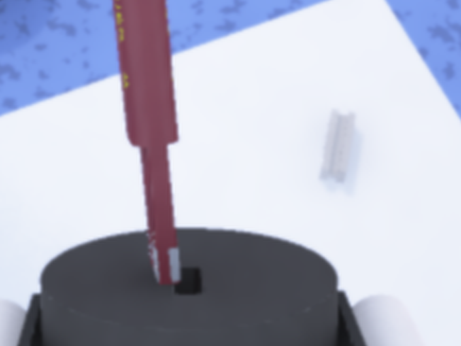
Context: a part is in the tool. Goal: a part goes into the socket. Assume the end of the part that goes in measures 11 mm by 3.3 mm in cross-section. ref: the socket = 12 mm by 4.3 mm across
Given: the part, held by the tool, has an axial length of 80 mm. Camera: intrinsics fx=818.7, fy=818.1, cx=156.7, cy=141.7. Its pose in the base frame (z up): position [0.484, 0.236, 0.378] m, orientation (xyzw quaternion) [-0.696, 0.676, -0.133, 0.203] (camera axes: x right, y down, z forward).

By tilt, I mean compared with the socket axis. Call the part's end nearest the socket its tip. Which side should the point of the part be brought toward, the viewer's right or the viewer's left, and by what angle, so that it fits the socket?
The viewer's left, 5°
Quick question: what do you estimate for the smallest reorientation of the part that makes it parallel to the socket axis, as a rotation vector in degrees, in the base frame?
[3, 1, -4]
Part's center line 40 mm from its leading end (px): [139, 7]
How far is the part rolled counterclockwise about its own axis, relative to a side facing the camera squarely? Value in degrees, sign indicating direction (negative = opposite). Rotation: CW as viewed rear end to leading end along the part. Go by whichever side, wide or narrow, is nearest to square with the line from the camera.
6
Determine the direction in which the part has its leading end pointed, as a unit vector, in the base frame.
[-0.77, -0.08, -0.63]
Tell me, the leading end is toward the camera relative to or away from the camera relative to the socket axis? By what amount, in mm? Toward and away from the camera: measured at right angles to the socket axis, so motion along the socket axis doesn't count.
0 mm
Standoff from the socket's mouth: 1 mm
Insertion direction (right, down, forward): [0.02, 0.98, 0.19]
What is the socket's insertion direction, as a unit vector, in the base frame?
[-0.79, 0.00, -0.62]
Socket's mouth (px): [187, 279]
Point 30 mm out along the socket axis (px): [185, 83]
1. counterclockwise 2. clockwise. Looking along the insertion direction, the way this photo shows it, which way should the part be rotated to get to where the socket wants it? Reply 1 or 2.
2
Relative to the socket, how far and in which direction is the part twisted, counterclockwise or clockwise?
It's twisted 8° counterclockwise.
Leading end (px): [165, 272]
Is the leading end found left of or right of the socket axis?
Left
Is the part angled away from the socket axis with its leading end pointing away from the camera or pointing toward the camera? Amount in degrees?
0 deg
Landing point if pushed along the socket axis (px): [165, 279]
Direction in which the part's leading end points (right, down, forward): [0.09, 0.98, 0.19]
